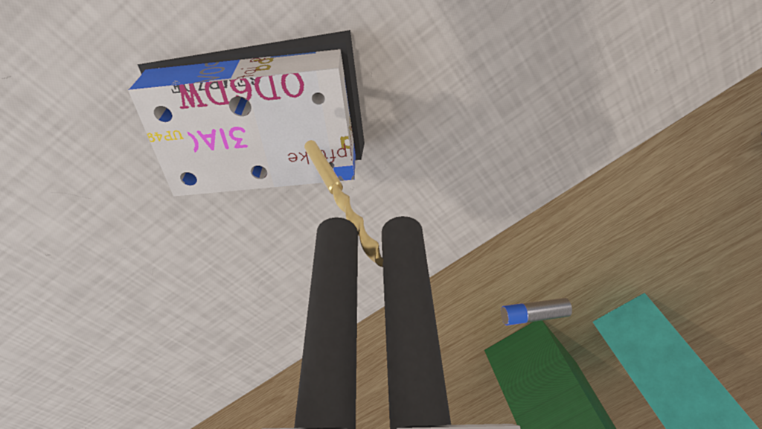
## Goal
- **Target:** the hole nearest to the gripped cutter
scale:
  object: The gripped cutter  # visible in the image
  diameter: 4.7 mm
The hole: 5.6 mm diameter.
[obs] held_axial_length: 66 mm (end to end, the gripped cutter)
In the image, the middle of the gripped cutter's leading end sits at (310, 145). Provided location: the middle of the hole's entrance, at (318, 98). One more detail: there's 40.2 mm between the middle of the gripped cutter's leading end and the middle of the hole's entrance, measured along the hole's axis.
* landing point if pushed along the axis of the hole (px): (318, 96)
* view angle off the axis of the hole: 26 deg
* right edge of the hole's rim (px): (324, 99)
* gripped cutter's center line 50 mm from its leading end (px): (358, 226)
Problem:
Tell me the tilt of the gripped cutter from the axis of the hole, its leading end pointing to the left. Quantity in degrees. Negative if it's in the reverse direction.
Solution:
20
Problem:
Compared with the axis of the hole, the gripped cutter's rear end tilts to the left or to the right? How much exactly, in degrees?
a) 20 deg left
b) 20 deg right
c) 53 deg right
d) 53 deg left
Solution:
b
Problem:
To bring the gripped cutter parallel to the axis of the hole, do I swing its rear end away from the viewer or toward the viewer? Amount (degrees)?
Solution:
away, 5 deg
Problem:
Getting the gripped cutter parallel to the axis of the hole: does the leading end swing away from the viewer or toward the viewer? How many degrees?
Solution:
toward, 5 deg
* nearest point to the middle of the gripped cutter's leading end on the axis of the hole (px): (310, 147)
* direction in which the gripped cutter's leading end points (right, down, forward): [-0.37, -0.57, 0.73]
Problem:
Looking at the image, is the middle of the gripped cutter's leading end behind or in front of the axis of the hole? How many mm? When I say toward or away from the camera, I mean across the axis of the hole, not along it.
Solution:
in front, 0.9 mm
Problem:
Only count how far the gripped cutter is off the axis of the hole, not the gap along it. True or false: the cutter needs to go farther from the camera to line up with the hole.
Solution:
True
